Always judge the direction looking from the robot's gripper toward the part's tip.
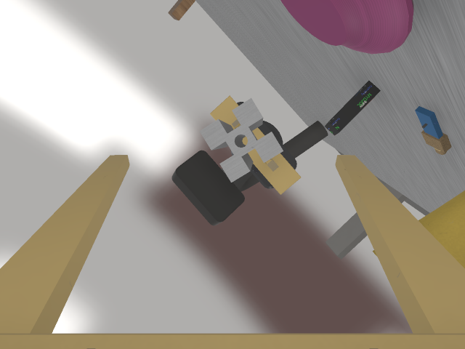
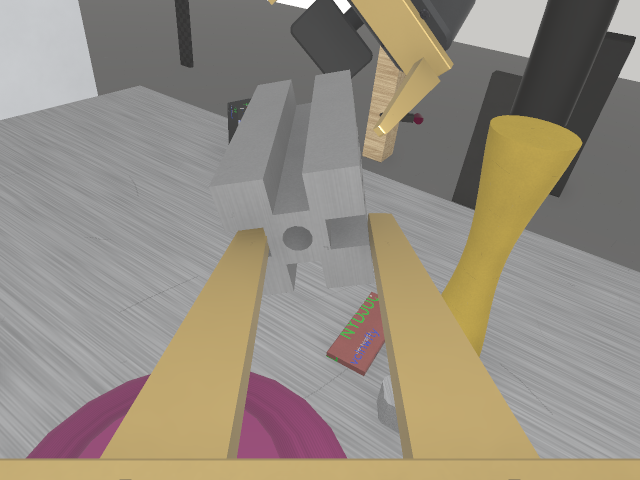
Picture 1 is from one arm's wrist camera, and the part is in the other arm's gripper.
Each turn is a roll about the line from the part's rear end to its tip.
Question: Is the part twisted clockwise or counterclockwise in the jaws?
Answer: Counterclockwise
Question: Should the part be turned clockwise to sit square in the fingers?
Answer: Yes
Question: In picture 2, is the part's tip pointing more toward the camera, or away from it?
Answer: Away
